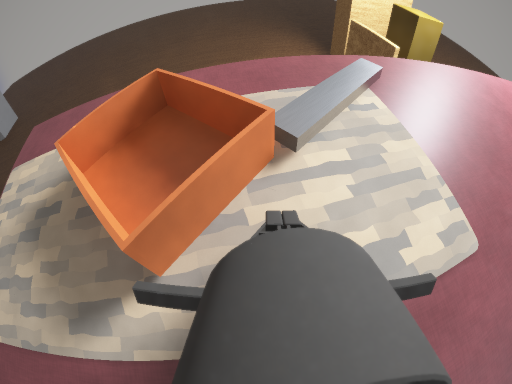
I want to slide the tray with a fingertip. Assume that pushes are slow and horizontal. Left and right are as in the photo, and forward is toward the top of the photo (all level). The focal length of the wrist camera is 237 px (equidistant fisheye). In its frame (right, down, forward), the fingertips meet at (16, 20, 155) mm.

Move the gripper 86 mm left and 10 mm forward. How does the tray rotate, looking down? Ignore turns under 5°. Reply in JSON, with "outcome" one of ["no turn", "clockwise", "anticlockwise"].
{"outcome": "clockwise"}
